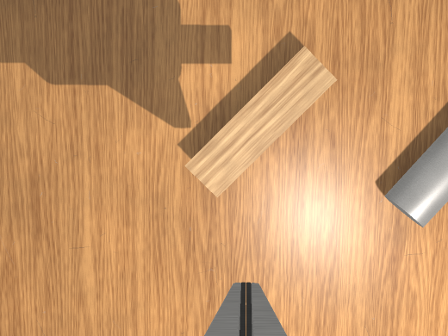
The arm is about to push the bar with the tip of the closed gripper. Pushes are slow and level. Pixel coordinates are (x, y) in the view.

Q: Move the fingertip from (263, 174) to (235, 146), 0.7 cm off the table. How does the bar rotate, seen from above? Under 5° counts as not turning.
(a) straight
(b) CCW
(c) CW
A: c
